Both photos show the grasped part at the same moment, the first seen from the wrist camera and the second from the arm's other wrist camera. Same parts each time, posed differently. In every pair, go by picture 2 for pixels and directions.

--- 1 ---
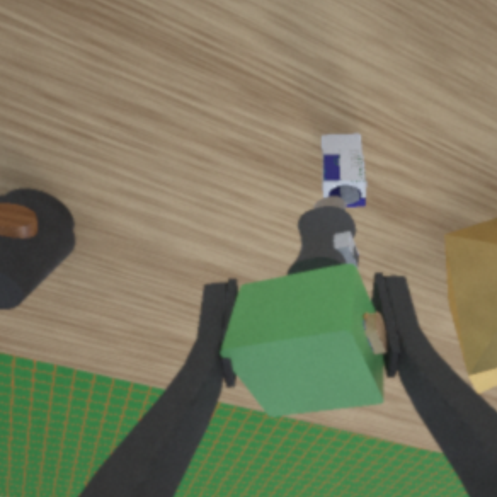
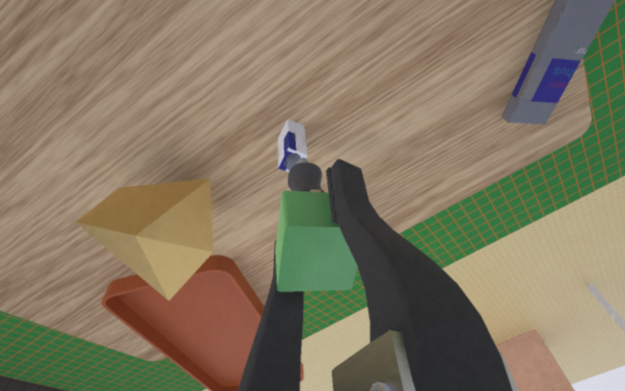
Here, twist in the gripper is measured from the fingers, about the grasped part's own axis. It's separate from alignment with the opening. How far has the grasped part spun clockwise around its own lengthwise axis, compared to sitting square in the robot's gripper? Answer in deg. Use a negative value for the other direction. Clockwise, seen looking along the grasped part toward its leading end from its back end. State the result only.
-21
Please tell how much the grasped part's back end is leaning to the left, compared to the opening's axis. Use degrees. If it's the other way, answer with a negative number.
-3
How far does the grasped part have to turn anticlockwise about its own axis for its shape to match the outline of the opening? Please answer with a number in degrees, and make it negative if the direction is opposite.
-17
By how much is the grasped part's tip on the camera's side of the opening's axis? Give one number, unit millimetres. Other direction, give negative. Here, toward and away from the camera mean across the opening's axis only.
3.0
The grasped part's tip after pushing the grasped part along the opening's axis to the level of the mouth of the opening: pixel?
(301, 156)

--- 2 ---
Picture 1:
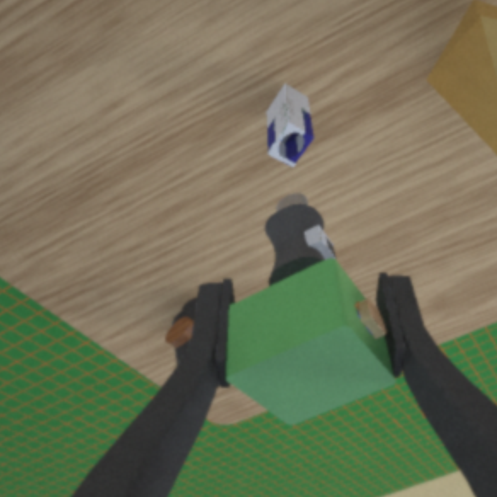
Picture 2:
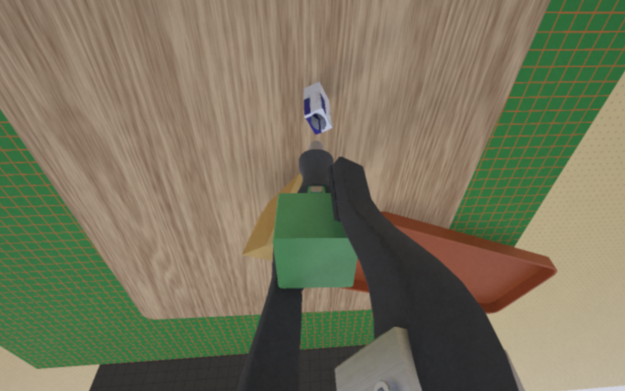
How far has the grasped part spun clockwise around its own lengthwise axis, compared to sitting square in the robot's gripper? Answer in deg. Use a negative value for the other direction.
-30
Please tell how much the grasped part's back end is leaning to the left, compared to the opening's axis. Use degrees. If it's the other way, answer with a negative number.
2
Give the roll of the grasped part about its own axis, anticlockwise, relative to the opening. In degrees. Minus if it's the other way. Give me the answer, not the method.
-27
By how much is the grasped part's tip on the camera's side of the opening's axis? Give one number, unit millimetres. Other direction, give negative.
2.9
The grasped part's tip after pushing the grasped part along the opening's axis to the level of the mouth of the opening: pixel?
(314, 117)

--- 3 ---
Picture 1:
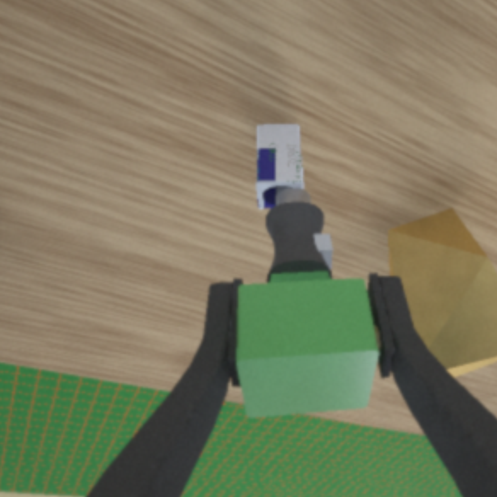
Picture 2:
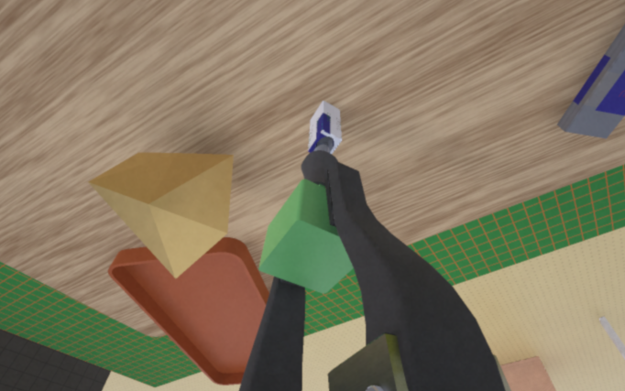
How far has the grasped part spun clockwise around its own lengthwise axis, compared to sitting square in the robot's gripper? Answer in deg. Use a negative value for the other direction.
0
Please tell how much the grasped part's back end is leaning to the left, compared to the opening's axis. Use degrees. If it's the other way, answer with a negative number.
2
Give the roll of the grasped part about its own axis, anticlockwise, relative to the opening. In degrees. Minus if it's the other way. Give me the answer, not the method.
0
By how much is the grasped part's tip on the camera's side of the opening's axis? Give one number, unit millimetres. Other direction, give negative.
-3.2
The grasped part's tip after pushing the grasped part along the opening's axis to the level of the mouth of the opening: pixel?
(320, 152)

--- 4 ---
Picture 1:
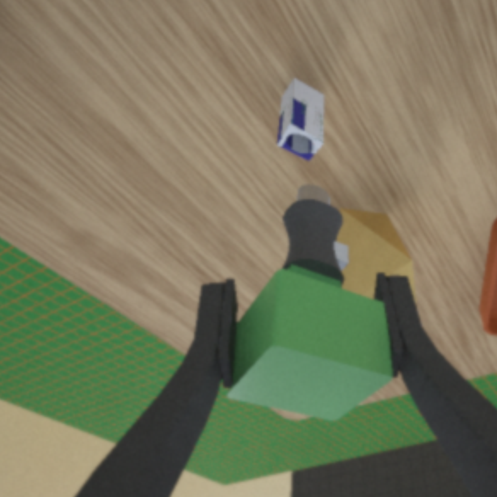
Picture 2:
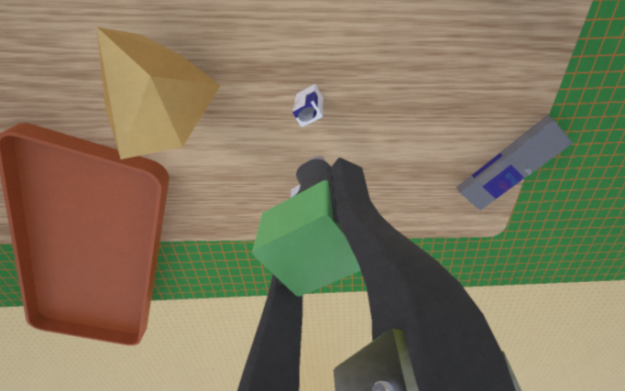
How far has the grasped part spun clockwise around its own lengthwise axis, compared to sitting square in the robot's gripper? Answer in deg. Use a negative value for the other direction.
27
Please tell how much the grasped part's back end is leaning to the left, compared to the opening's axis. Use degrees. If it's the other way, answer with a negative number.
0
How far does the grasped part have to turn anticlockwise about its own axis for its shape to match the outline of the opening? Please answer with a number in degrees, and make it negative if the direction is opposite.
-4
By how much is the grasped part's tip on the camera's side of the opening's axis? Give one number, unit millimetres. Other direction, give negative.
-9.0
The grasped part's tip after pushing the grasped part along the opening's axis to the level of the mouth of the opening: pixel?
(317, 130)
